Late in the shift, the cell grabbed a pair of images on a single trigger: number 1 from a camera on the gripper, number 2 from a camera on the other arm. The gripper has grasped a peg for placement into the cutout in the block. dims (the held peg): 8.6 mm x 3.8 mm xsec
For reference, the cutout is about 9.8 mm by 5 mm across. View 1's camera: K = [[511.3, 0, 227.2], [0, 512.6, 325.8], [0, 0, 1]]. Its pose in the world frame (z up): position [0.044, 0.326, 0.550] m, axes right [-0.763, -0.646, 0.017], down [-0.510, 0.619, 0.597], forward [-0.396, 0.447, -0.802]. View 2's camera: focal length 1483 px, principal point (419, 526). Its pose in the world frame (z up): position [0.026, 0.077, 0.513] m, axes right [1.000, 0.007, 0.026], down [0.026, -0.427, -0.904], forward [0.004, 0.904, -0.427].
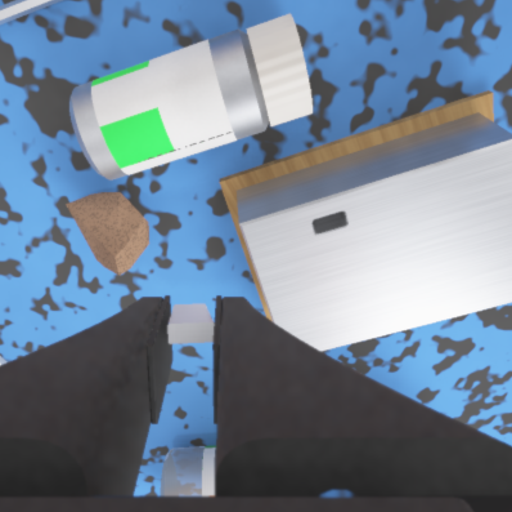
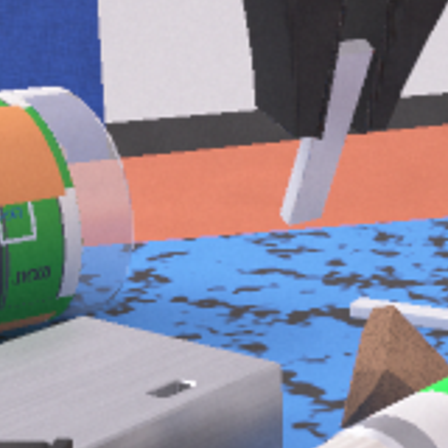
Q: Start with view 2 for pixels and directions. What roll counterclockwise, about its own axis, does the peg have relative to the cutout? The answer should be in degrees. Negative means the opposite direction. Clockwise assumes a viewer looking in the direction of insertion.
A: -18
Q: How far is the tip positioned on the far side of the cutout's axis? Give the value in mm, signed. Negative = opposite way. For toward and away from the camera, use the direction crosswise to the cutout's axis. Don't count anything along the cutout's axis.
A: 33
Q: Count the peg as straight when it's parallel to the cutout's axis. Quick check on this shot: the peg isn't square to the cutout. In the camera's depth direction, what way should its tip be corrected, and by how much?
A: Toward the camera, 27°
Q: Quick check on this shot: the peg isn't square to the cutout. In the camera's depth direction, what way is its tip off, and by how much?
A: Away from the camera, 27°
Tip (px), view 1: (189, 311)
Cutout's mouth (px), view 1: (330, 223)
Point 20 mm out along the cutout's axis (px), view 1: (343, 256)
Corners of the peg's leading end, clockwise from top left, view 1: (173, 304), (205, 303), (206, 317), (174, 318)
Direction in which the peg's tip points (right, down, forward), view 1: [-0.08, -0.12, 0.99]
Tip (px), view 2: (300, 216)
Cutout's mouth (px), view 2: (171, 388)
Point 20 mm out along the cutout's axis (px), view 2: (166, 290)
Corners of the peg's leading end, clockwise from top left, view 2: (279, 214), (312, 206), (321, 217), (288, 225)
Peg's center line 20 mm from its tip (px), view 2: (322, 141)
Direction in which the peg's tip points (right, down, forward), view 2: [-0.29, 0.60, 0.75]
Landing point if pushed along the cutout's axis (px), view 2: (301, 335)
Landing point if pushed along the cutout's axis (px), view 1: (193, 261)
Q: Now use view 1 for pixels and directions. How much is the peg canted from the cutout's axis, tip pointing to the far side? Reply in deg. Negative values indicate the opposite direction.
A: 29
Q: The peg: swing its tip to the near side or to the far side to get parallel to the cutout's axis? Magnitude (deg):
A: 29° to the near side
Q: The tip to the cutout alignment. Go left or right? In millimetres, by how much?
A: 42 mm right
